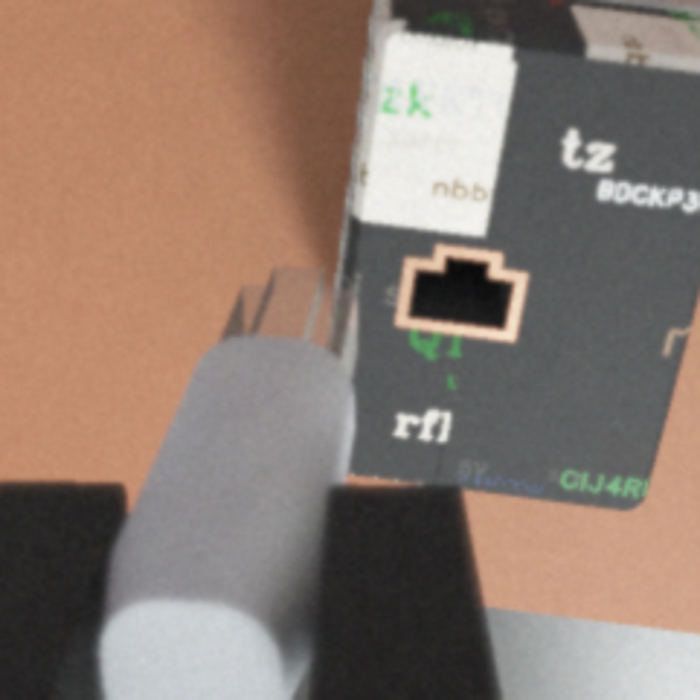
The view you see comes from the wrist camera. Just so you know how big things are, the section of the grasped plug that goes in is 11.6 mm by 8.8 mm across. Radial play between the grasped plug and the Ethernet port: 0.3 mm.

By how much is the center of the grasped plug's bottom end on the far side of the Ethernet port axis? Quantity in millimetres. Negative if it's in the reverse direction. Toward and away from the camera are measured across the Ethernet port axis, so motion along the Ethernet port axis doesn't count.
-10
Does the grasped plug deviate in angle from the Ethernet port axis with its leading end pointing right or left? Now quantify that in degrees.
4 degrees right
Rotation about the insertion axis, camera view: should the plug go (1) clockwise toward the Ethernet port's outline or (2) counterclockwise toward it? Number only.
1
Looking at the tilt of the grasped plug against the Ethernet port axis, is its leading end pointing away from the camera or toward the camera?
Away
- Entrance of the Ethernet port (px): [460, 299]
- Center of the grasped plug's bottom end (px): [300, 315]
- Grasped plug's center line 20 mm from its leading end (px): [263, 438]
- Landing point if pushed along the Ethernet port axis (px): [315, 224]
